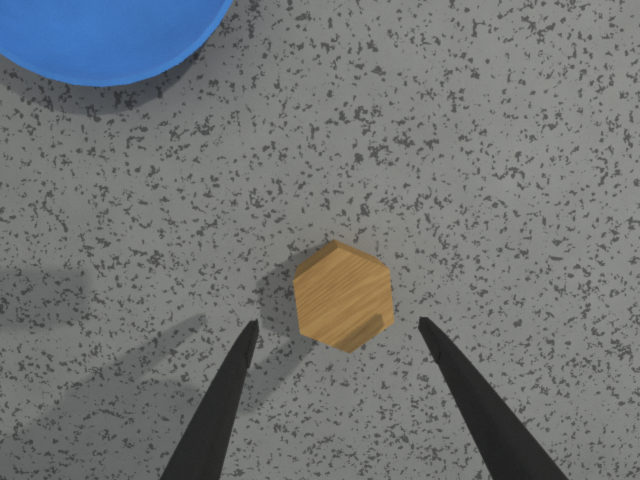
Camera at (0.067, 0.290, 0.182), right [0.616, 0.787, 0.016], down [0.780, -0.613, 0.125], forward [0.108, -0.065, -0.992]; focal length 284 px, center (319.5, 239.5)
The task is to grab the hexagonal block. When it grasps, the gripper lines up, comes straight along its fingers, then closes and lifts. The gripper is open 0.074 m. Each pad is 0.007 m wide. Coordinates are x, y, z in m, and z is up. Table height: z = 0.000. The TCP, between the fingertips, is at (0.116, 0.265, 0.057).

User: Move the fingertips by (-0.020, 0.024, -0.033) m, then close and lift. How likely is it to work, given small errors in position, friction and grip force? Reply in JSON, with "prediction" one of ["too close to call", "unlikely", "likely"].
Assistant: {"prediction": "unlikely"}

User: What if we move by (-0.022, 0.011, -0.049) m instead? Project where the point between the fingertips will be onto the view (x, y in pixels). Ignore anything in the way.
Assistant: (325, 253)

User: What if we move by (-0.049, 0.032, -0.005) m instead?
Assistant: (328, 197)
